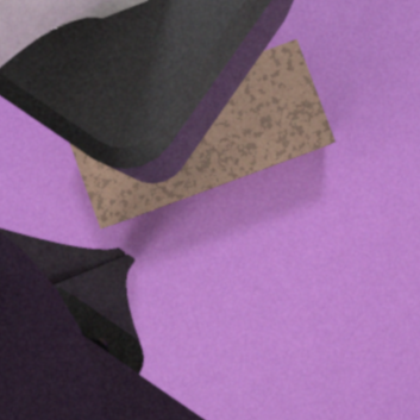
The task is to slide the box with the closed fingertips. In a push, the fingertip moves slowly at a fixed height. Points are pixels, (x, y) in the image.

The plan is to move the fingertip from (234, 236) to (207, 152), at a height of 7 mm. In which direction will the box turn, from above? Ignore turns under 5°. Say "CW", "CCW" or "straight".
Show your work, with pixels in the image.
In the image, it goes mostly up.
The center of mass is at (201, 136).
The push's line passes through the center of mass.
Pushing up, through the center of mass, slides it with almost no turn.
Answer: straight
